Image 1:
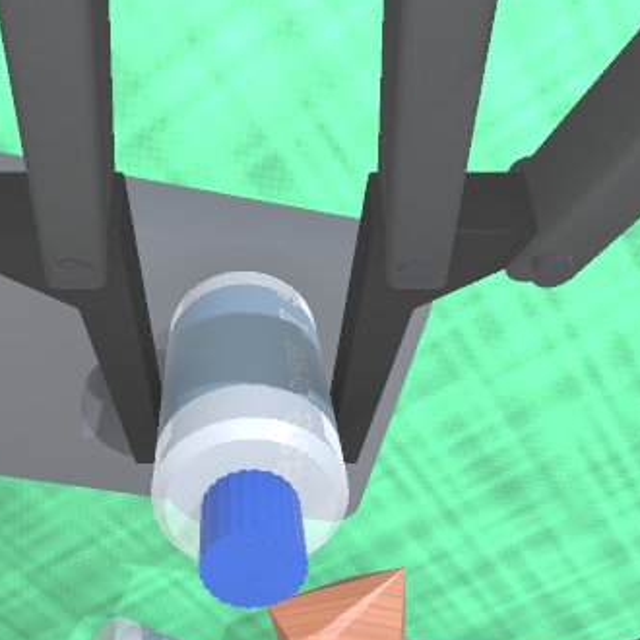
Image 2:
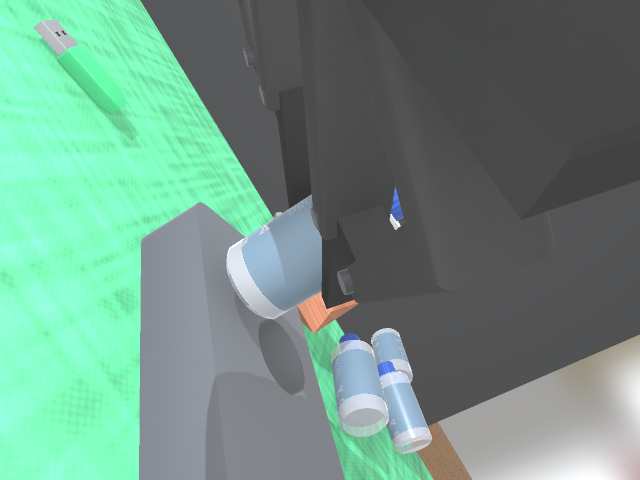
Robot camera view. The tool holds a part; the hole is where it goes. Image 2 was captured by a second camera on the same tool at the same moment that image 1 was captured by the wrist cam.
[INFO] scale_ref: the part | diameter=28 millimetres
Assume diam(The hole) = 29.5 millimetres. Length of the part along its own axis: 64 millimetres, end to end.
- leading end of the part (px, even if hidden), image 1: (242, 334)
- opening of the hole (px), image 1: (149, 406)
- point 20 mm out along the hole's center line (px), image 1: (139, 464)
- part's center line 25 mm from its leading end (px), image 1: (245, 403)
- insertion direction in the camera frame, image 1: [-0.01, -0.57, 0.82]
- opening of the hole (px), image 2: (282, 355)
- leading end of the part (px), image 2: (250, 284)
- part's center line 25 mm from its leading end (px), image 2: (311, 246)
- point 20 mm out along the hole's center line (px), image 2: (330, 331)
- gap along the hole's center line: 6.6 mm
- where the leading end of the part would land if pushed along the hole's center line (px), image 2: (234, 293)
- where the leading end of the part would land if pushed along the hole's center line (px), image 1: (242, 317)
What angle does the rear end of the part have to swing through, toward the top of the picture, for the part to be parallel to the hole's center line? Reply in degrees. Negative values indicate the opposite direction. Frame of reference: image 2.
-2
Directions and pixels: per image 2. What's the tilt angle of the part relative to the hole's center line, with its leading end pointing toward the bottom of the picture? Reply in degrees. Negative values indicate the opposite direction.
2
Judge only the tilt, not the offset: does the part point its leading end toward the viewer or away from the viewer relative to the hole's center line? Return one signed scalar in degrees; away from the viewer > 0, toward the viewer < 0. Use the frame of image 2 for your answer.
1
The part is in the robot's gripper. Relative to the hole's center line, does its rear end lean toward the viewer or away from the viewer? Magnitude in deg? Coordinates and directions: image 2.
1 degree toward
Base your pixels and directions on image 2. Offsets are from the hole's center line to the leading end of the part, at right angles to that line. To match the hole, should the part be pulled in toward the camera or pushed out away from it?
Pushed out
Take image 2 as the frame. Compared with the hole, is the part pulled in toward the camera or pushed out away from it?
Pulled in
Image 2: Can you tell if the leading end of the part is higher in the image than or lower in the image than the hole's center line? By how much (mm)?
26.9 mm higher
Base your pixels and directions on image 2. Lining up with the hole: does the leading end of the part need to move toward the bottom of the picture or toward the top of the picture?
down
